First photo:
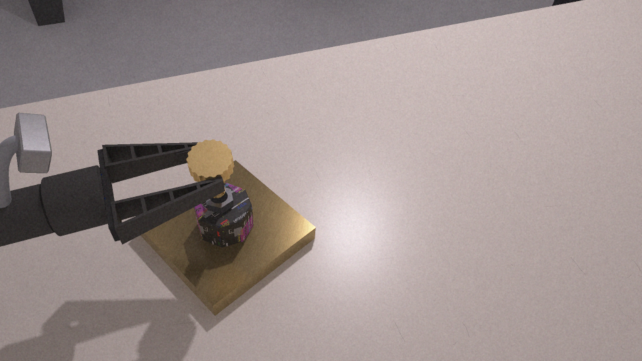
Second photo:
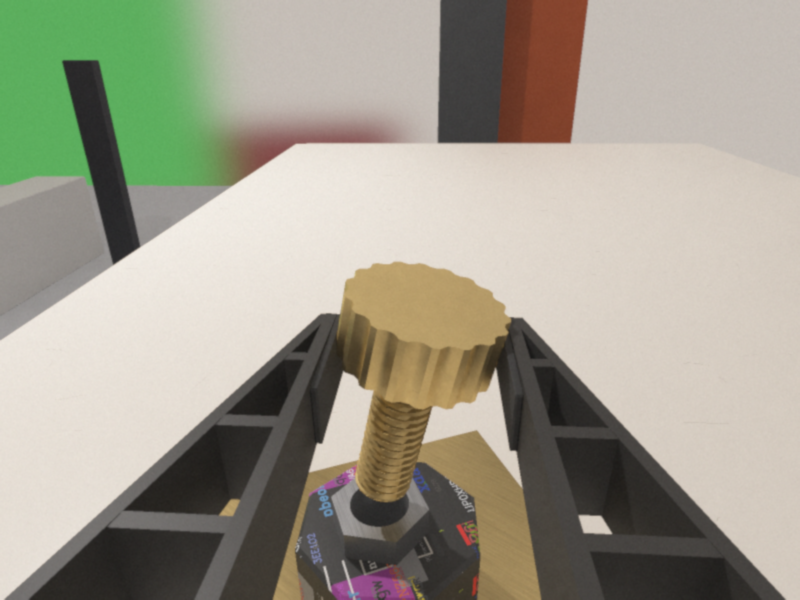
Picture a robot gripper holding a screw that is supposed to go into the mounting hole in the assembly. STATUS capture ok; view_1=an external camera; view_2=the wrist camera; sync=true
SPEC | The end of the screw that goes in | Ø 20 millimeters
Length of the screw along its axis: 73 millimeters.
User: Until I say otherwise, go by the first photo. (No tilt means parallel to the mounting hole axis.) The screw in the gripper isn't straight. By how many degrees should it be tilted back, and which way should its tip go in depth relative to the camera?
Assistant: 12°, tip toward the camera
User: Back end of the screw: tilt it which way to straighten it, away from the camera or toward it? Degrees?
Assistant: Away from the camera, 12°
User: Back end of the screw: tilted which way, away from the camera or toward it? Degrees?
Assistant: Toward the camera, 12°
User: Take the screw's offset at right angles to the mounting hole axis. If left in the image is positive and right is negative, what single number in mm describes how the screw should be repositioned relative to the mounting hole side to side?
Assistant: -1.2 mm
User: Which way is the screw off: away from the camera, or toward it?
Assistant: toward
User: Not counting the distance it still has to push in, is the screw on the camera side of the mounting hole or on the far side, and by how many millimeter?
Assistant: On the camera side, 1.5 mm.
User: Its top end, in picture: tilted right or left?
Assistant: left
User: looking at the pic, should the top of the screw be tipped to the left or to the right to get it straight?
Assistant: right
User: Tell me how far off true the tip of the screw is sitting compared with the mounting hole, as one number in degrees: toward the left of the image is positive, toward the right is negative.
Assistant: -2°
